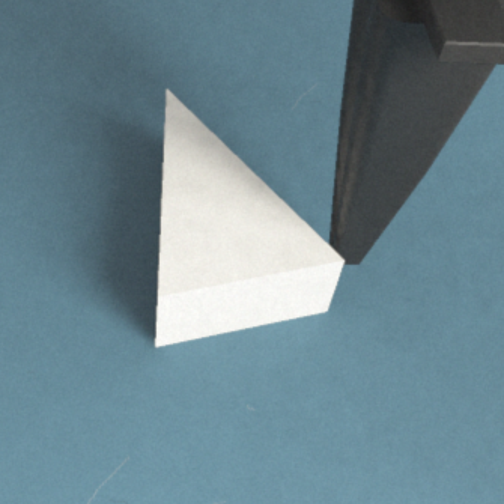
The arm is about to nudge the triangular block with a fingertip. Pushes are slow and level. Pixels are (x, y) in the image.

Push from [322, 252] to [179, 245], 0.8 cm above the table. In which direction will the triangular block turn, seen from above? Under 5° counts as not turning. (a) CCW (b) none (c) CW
c
